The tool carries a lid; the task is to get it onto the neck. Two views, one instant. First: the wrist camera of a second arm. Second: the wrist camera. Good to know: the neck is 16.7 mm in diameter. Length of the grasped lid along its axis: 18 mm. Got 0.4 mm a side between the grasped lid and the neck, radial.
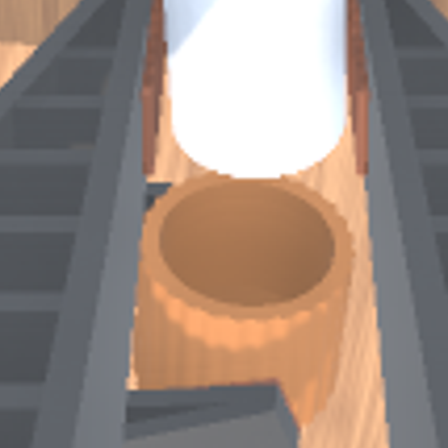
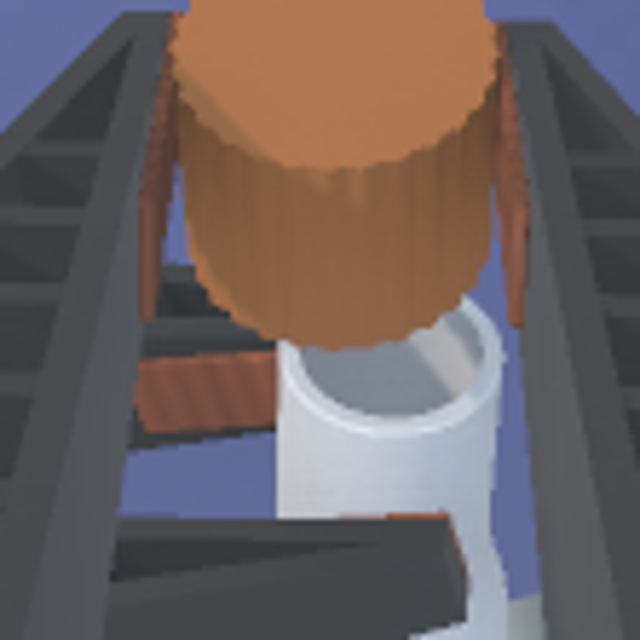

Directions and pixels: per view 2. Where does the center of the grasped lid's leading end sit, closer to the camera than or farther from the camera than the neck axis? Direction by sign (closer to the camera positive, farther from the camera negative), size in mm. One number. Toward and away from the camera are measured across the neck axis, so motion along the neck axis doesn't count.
1.2
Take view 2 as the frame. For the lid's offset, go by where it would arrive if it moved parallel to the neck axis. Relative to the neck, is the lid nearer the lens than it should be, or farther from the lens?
Nearer
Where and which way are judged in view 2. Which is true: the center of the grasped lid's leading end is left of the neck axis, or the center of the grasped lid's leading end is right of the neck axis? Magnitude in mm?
left, 4.1 mm
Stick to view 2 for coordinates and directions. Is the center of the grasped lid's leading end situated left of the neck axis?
yes
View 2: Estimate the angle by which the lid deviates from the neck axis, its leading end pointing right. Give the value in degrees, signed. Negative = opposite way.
2.2
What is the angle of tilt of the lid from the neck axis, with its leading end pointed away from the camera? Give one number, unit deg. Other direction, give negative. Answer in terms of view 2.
5.6
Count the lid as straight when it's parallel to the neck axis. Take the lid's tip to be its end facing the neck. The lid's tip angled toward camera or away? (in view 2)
away
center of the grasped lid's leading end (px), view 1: (247, 241)
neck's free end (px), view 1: (259, 119)
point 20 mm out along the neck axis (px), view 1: (264, 261)
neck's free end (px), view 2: (391, 349)
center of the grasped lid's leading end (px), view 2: (339, 231)
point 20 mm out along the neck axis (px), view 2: (401, 146)
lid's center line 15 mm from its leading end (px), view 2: (335, 82)
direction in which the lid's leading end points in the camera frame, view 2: [0.01, 0.71, 0.70]
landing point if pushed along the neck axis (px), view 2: (335, 358)
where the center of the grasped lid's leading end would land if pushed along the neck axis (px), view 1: (243, 148)
